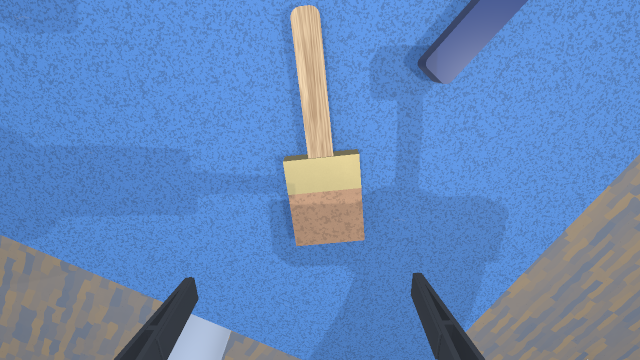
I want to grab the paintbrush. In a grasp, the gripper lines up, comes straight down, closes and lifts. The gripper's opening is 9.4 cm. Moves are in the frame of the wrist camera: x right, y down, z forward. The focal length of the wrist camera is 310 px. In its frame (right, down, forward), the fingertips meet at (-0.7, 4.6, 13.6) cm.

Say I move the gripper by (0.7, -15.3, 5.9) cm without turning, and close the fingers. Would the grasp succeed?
Yes

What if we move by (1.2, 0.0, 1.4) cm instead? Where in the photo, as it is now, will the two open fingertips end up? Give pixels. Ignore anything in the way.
(233, 278) and (428, 274)

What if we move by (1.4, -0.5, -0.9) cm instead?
(222, 282) and (451, 278)
